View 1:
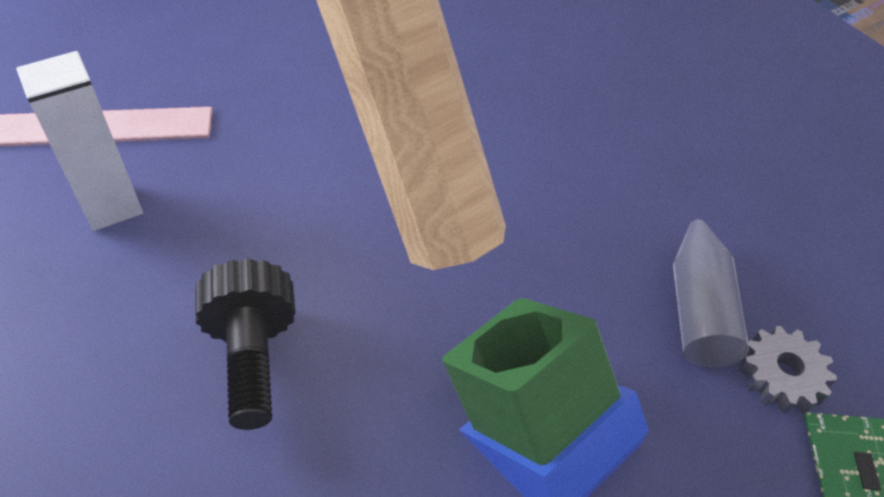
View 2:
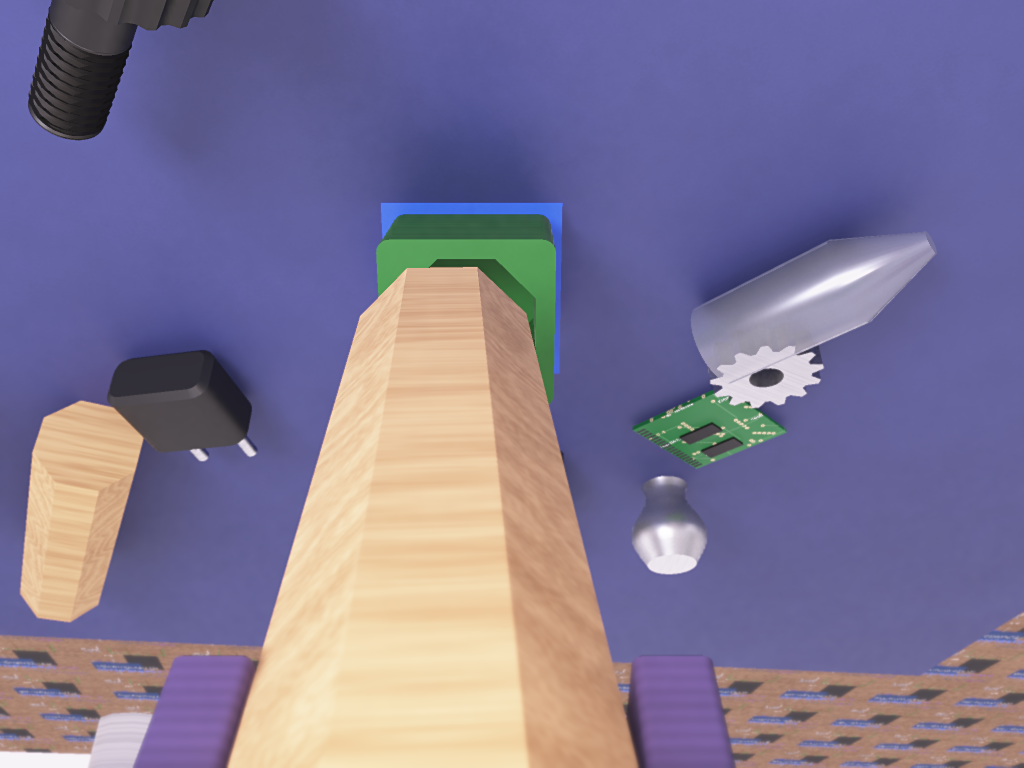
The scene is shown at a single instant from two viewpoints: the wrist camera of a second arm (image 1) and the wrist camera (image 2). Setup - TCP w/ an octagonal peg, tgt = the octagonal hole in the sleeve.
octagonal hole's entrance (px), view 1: (516,340)
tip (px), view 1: (458,244)
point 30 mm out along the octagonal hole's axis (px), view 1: (489,271)
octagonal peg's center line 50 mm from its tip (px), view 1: (413,108)
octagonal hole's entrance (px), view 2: (467,326)
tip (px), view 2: (444,347)
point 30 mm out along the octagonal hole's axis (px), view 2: (461,367)
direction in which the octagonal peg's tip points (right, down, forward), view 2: [-0.06, -0.37, 0.93]
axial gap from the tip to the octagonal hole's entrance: 41.2 mm
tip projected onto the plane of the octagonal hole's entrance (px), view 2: (456,293)
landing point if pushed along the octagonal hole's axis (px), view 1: (497,339)
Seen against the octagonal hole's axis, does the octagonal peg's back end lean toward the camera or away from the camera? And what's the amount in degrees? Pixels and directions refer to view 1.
away, 1 degree
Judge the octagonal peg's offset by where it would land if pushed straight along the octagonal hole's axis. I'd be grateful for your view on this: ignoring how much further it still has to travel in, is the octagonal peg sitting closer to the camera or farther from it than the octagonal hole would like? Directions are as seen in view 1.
farther
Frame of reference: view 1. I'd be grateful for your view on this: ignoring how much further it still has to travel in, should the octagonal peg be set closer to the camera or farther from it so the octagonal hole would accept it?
closer
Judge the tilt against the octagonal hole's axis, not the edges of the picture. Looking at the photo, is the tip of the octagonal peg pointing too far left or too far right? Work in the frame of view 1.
It's pointing too far left.
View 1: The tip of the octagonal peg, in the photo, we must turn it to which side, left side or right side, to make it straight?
right
